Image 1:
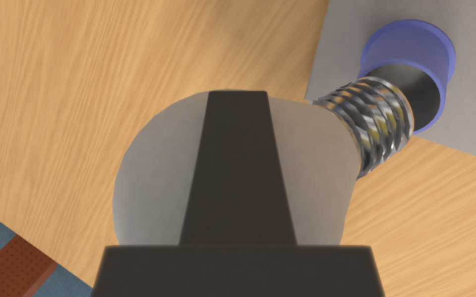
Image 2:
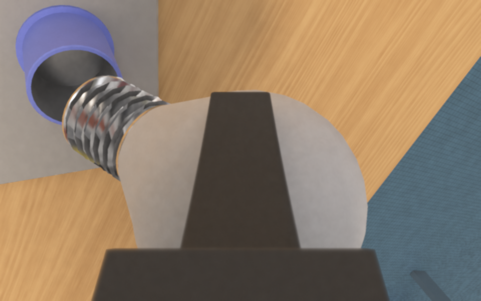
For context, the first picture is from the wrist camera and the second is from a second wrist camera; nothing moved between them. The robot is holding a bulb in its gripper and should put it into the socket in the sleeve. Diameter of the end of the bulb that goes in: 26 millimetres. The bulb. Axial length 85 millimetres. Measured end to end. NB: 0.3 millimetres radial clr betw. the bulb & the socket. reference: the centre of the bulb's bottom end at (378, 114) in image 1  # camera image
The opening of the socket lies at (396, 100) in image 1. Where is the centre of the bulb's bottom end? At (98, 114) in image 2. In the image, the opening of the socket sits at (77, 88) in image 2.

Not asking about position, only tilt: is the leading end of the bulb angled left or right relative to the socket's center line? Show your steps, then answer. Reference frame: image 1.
Leading end at (378, 114)
50 mm back along its center line: (255, 187)
If it were straight, that would be at (341, 232)
The difference has a component of 97.4 px left
At about 4.26 px/mm, that's 97.4 / 4.26 = 22.9 mm
Its tail end leans asin(22.9 / 50) = 27° that way, so its leading end points right
Final answer: right
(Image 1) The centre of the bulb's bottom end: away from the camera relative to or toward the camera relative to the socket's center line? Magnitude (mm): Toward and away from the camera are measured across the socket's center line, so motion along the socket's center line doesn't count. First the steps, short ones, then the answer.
Image 1: leading end at (378, 114), socket at (396, 100)
Image 2: leading end at (98, 114), socket at (77, 88)
Let g be the gap along the axis, d the offset away from image 1's camera, and s the offset to the right in image 1
s ≈ -4.1 mm
In image 1 it looks 5.3 mm out along the axis: 0.51 g + 0.86 d + 0.02 s = 5.3
In image 2 it looks 8.6 mm out along the axis: 0.49 g - 0.87 d - 0.01 s = 8.6
Solving: g = 13.9 mm, d = -2.0 mm
Final answer: toward, 2.0 mm
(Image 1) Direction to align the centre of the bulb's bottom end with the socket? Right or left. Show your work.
Leading end at (378, 114), socket at (396, 100)
Gap along the axis ≈ 13.8 mm
Pushed straight in, it lands at (385, 92)
Its miss has a component of 12.9 px left
Scale that way ≈ 3.19 px/mm
Offset = 12.9 / 3.19 = 4.0 mm
Final answer: right
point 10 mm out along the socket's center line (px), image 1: (391, 116)
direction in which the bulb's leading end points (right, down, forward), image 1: [0.77, -0.40, 0.49]
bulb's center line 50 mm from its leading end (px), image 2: (223, 189)
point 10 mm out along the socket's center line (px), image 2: (81, 104)
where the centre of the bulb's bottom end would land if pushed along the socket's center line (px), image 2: (91, 91)
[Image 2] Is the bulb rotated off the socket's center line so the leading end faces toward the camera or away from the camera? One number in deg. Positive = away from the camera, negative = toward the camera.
-1
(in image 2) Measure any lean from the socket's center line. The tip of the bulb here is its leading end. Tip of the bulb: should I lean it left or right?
Right.
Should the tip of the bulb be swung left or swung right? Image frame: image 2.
It should be swung right.
